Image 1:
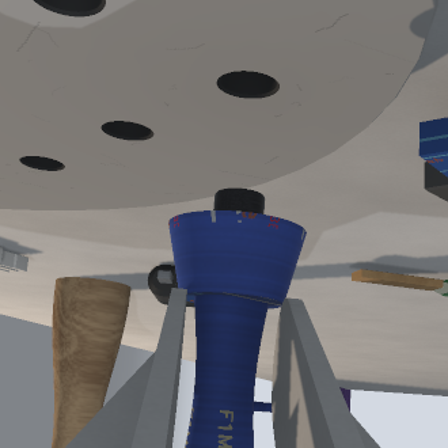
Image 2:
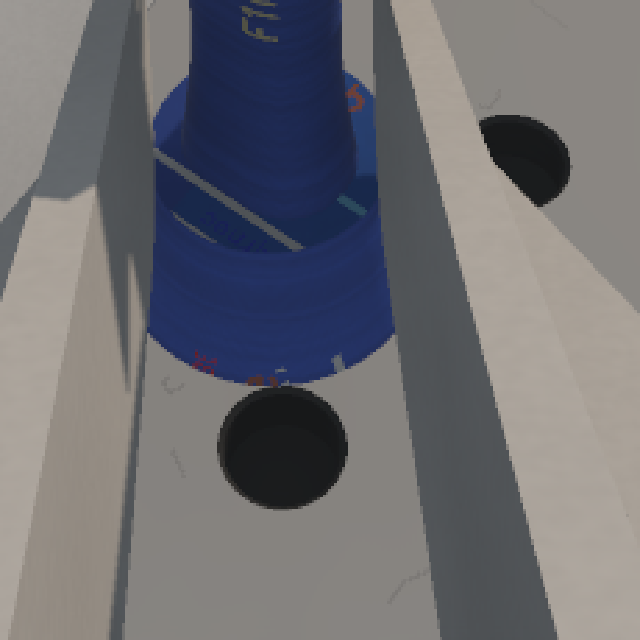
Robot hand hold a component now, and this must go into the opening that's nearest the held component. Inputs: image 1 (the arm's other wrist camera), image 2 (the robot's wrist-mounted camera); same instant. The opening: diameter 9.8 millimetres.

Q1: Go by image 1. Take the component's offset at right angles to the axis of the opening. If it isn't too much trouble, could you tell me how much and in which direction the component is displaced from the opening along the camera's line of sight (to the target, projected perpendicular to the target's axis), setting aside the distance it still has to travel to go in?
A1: 3.9 mm away from the camera
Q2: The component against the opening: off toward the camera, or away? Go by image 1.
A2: away
